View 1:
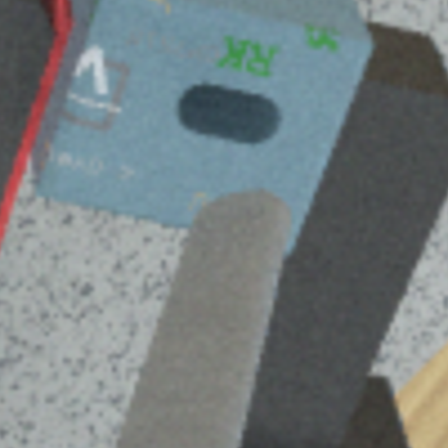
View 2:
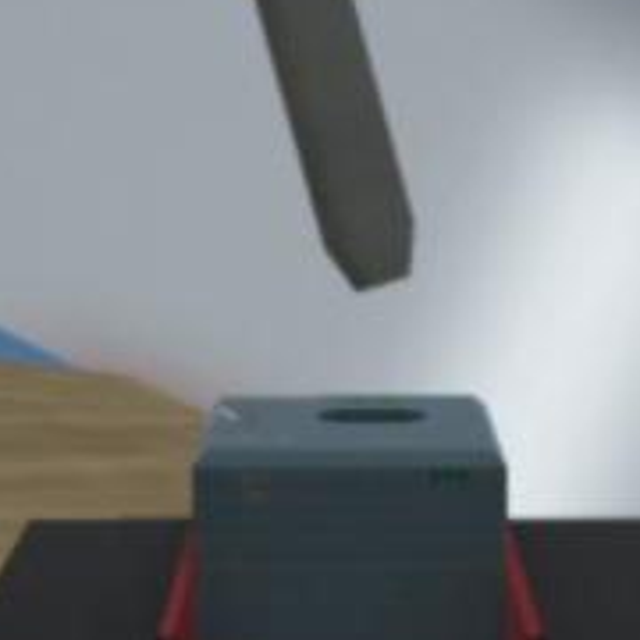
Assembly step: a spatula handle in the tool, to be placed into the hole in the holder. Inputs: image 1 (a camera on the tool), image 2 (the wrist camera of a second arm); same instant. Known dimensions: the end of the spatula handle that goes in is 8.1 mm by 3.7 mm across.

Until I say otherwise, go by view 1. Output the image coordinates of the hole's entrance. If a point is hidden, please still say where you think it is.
[228, 114]
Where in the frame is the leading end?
[247, 203]
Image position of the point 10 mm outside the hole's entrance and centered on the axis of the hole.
[243, 169]
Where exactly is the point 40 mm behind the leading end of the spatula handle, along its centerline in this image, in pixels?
[187, 409]
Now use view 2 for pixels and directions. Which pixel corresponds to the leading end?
[383, 284]
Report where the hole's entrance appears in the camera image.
[371, 415]
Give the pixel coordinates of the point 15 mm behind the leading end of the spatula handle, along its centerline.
[333, 102]
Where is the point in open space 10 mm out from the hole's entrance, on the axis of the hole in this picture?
[371, 296]
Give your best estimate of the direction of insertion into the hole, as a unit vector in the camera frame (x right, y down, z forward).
[0.00, 0.99, 0.16]
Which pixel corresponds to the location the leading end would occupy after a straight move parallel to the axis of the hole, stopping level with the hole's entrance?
[383, 422]
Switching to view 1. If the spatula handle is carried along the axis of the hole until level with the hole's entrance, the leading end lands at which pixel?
[229, 140]
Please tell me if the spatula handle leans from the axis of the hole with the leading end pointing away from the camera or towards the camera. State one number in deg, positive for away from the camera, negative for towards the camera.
12
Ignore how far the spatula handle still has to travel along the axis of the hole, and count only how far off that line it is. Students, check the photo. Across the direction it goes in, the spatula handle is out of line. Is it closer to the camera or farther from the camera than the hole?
Farther
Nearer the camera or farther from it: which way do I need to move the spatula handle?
Nearer the camera.
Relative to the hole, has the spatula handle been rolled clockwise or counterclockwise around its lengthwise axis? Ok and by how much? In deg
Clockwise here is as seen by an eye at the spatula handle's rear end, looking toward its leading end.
counterclockwise, 28°
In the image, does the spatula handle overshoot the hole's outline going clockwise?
No.
